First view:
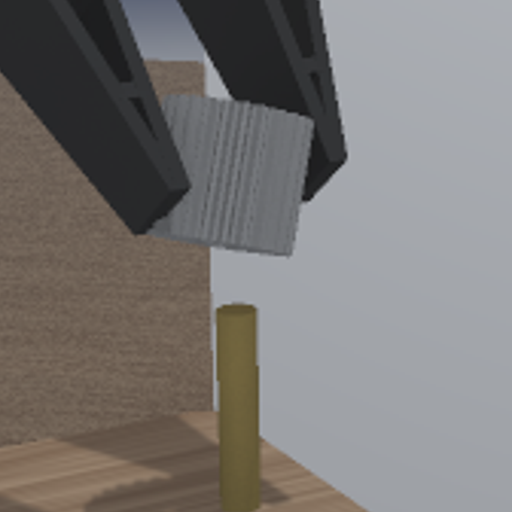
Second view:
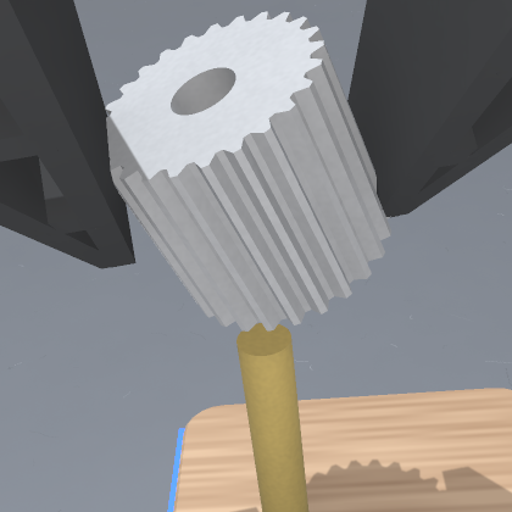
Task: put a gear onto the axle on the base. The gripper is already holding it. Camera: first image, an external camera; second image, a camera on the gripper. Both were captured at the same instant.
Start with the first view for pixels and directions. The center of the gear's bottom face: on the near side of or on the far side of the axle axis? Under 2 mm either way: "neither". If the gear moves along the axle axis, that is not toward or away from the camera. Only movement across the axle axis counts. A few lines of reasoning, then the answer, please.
The first view: lower end at (216, 244), axle at (236, 309)
The second view: lower end at (287, 246), axle at (263, 338)
Let g be the gap along the axis, d the offset away from the first view's camera, and s the offset to the right in the first view
s ≈ -3.1 mm
In the first view it looks 11.2 mm out along the axis: 0.96 g + 0.29 d = 11.2
In the second view it looks 10.8 mm out along the axis: 0.8 g - 0.53 d + 0.29 s = 10.8
Solving: g = 12.6 mm, d = -3.1 mm
=> Near side
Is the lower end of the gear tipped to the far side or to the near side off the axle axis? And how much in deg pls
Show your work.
If it were straight, the gear would be seen about 75° from end-on
It's seen about 93° from end-on
Its rear end leans 93 - 75 = 18° to the far side, so its lower end points to the near side
=> Near side, 18°
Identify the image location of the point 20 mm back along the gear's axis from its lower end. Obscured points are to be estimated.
(235, 129)
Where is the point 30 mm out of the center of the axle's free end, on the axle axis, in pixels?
(232, 140)
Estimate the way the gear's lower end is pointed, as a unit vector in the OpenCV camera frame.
[-0.15, 0.98, -0.12]
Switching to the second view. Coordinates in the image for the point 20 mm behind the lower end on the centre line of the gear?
(217, 117)
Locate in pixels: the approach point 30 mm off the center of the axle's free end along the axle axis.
(236, 119)
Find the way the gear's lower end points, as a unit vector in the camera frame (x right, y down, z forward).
[0.42, 0.61, 0.68]
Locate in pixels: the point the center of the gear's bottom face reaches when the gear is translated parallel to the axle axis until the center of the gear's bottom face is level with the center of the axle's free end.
(295, 329)
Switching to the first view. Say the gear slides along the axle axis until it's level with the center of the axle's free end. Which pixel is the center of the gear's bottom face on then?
(218, 315)
